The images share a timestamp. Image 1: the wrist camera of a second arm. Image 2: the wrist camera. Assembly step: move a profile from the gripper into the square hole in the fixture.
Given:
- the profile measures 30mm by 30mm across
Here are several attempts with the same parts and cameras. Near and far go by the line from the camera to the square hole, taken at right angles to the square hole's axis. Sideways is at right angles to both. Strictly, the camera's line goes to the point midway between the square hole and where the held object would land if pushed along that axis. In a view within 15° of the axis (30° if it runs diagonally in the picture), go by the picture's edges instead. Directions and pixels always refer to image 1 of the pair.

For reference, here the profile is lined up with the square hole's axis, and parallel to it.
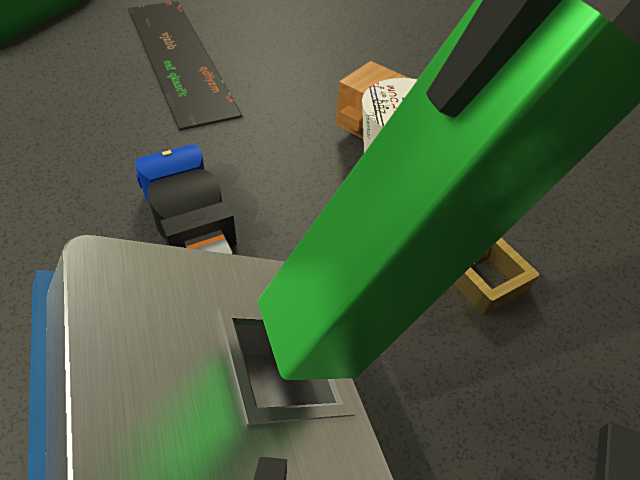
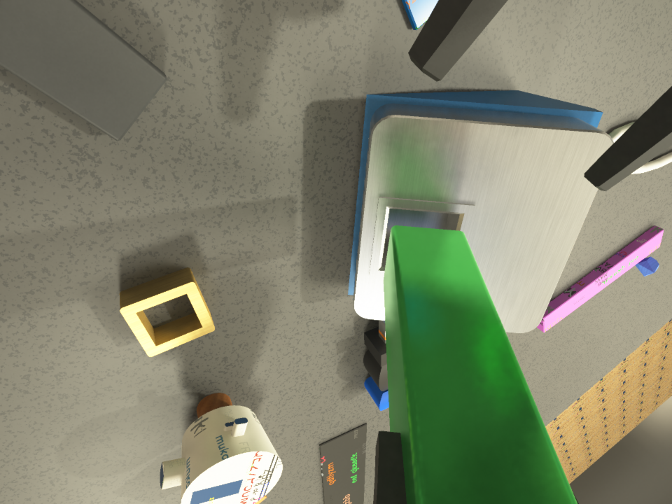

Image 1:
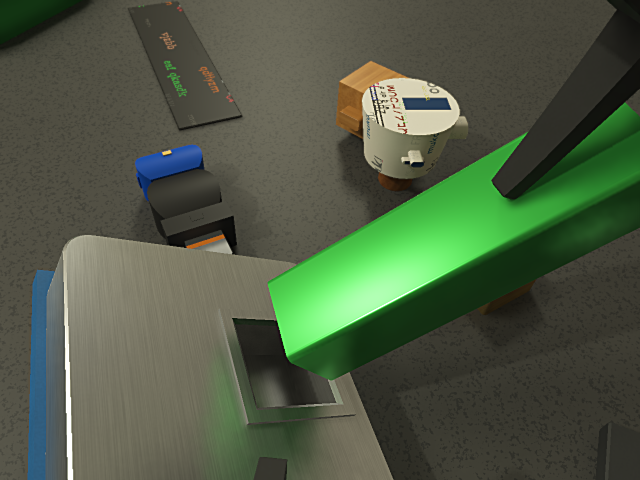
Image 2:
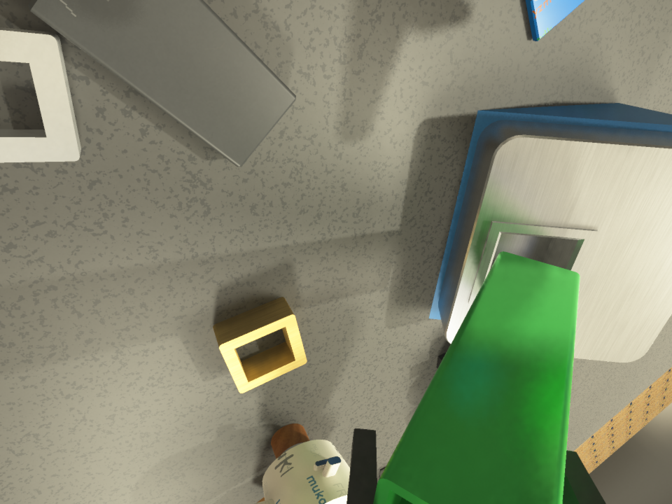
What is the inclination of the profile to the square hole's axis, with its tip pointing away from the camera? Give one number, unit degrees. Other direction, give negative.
-19
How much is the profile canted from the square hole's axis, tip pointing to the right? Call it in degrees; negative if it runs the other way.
-20
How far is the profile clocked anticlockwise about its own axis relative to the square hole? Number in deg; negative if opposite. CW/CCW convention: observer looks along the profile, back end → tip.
0
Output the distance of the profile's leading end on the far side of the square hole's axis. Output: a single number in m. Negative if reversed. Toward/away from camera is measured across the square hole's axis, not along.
0.0051
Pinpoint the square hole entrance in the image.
(287, 361)

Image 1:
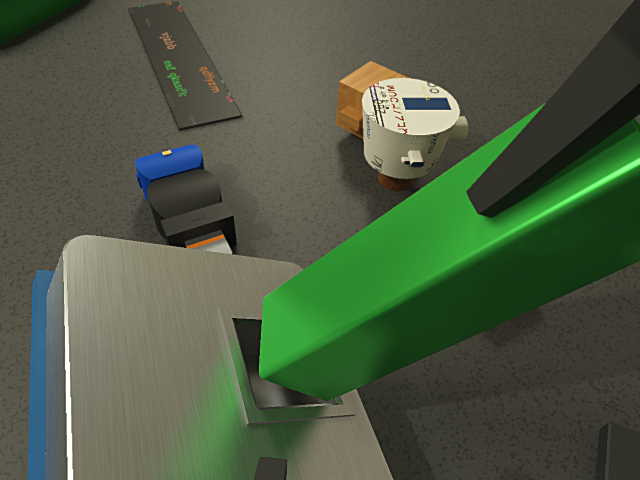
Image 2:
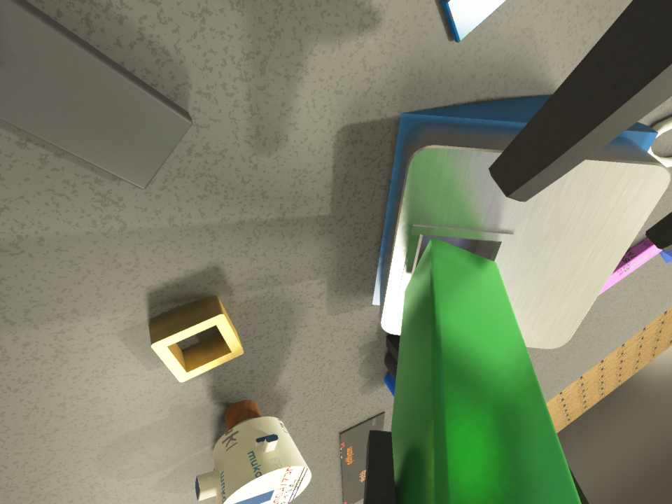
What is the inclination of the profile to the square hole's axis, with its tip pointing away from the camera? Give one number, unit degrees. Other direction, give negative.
2
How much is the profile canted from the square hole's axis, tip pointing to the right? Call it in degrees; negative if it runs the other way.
-14
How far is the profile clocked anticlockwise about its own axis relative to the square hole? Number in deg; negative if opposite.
-14
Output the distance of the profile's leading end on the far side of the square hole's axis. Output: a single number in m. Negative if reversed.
0.0022
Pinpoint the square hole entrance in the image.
(287, 361)

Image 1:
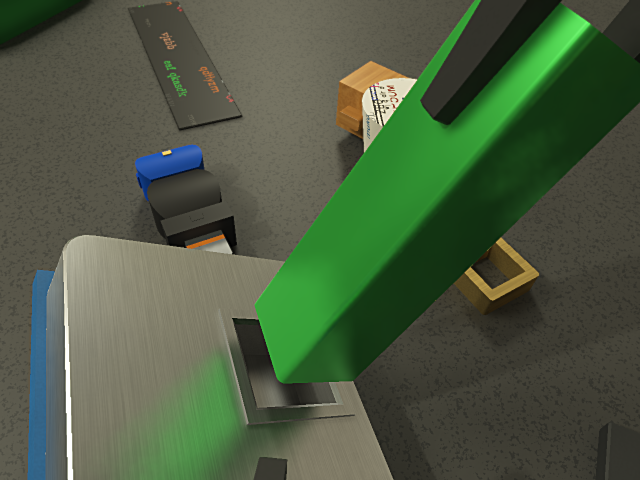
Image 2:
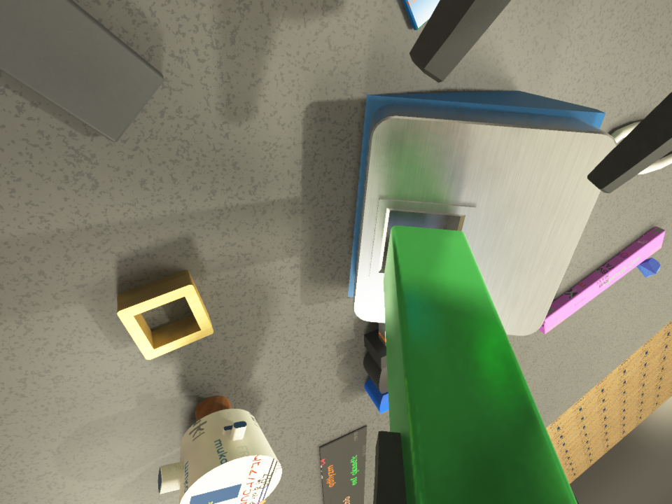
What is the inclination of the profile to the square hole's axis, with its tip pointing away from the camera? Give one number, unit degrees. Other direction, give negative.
0
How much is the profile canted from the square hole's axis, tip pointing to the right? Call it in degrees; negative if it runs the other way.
0
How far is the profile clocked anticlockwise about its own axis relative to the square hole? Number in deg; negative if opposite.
0
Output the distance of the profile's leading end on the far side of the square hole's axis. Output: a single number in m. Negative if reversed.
0.0001
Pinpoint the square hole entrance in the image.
(287, 361)

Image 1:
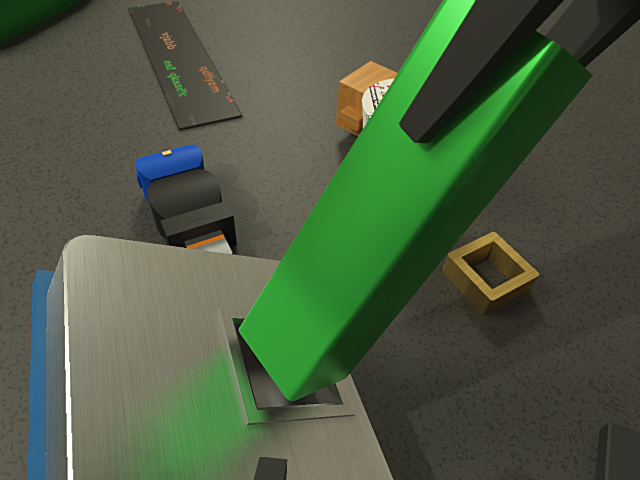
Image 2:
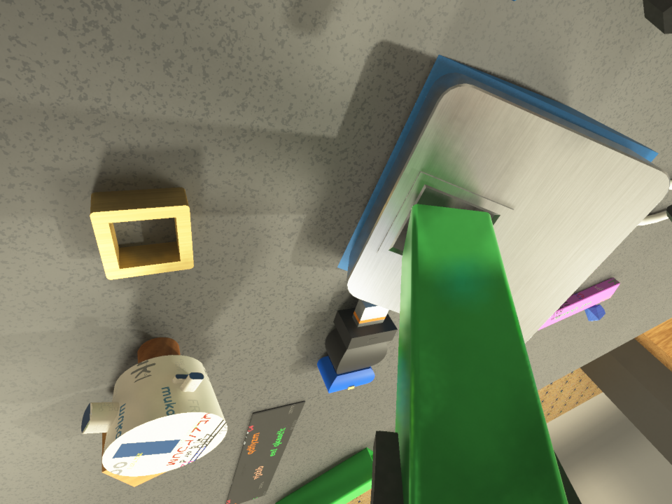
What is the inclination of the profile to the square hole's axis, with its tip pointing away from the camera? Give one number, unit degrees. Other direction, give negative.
-5
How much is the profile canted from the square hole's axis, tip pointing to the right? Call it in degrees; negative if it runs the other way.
4
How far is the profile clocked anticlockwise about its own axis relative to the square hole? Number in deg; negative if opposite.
18
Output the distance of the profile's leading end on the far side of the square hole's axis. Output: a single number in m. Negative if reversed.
0.0000
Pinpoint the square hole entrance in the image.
(287, 361)
